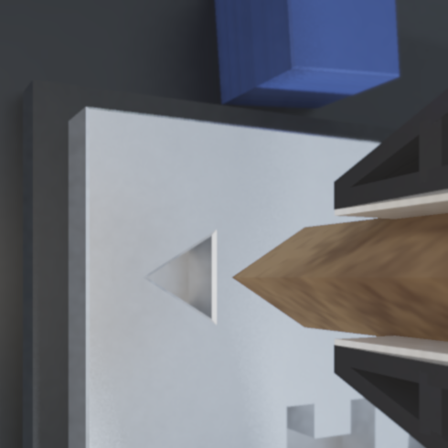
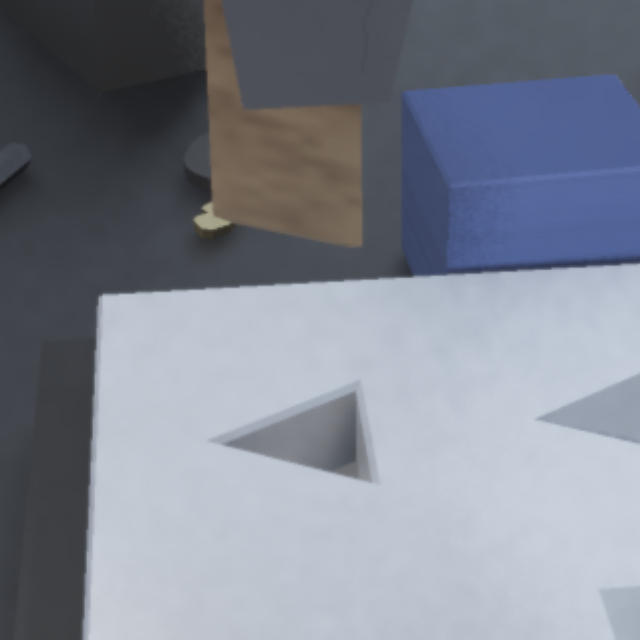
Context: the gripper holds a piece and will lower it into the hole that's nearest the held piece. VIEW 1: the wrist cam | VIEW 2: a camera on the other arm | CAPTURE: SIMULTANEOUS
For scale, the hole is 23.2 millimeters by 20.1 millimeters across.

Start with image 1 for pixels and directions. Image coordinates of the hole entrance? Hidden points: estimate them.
x=192, y=277
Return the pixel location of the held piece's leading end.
x=277, y=277
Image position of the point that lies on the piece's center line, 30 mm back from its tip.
x=409, y=277
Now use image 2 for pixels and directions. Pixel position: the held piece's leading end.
x=307, y=218
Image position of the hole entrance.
x=315, y=433
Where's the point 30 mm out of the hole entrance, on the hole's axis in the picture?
x=311, y=240
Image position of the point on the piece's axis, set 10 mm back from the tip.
x=306, y=149
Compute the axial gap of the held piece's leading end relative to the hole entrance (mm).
33 mm
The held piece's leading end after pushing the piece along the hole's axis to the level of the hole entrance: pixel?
x=312, y=433
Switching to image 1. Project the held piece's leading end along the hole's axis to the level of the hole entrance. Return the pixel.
x=191, y=277
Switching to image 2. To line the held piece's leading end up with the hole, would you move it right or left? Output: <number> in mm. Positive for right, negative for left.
1
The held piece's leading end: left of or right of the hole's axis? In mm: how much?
left, 1 mm
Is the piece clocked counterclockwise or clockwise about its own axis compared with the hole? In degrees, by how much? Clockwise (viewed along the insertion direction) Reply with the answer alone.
0°
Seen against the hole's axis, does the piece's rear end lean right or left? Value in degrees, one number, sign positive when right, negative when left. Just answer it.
0
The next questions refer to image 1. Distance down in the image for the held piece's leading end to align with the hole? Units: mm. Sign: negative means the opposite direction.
0
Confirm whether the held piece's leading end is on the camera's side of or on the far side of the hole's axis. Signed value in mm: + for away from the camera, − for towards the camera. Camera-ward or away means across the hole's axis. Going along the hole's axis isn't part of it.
-1
